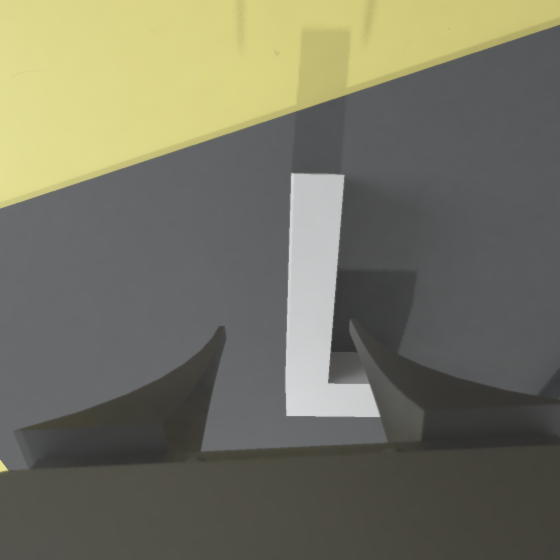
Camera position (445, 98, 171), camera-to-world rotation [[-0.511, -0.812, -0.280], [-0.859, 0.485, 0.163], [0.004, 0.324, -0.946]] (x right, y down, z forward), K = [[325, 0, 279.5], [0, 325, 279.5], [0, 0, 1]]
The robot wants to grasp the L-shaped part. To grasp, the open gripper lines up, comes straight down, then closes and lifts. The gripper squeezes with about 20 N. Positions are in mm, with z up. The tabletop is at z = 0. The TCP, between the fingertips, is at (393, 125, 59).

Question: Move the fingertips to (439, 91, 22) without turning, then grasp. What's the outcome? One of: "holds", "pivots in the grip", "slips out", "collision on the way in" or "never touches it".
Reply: holds
